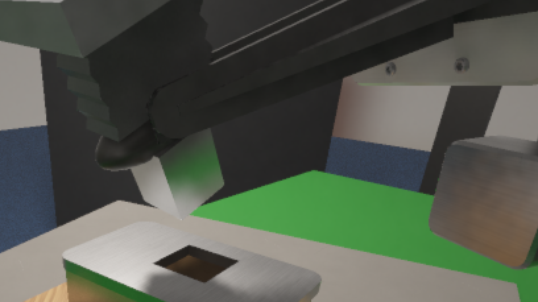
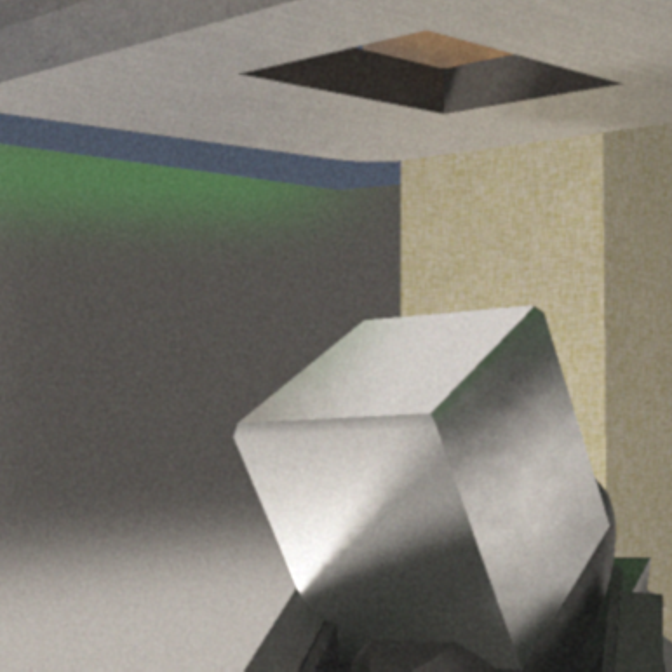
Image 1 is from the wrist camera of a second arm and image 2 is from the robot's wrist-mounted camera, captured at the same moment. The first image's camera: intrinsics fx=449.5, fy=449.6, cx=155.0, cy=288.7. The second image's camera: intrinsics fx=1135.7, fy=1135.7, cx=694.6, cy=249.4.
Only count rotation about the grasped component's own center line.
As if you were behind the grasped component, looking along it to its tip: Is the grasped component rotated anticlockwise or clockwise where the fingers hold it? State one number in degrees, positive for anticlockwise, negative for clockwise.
19
